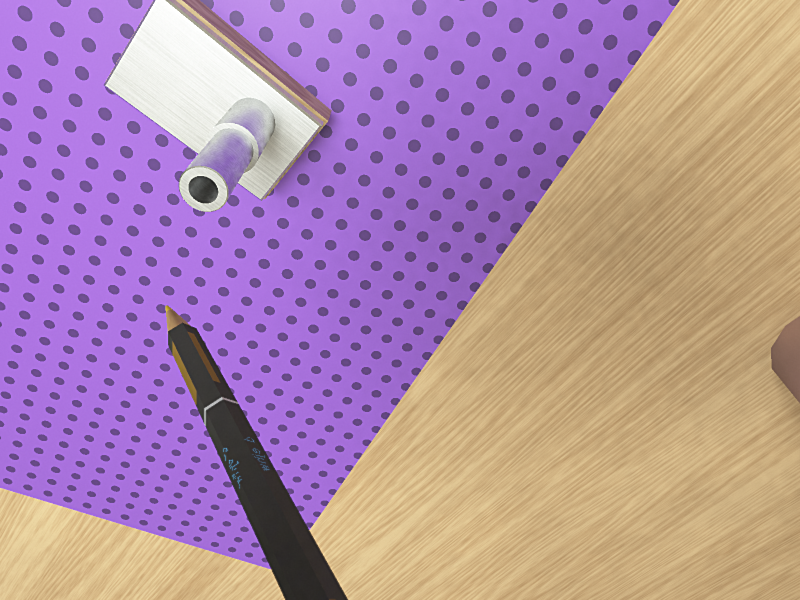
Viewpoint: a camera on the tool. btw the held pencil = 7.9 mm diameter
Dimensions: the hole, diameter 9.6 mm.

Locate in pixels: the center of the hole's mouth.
(203, 189)

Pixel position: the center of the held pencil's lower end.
(167, 306)

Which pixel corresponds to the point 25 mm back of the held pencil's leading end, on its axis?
(189, 350)

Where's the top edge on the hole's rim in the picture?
(200, 175)

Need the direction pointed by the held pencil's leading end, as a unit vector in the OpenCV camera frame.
[-0.51, -0.42, 0.75]

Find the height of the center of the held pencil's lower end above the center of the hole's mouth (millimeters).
45.2 mm

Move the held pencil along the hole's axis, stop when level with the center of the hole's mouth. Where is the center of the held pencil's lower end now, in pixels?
(210, 233)

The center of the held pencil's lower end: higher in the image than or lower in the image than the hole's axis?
lower

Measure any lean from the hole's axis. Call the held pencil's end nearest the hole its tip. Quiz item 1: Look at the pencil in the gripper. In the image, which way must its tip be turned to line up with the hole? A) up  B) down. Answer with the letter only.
A

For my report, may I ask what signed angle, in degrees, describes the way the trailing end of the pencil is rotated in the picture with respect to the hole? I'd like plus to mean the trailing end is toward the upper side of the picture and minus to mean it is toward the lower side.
+3.0°

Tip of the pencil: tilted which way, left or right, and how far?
30.4° to the left

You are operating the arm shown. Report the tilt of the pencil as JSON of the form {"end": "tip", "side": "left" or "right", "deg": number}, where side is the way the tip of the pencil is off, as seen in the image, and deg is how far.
{"end": "tip", "side": "left", "deg": 30.4}
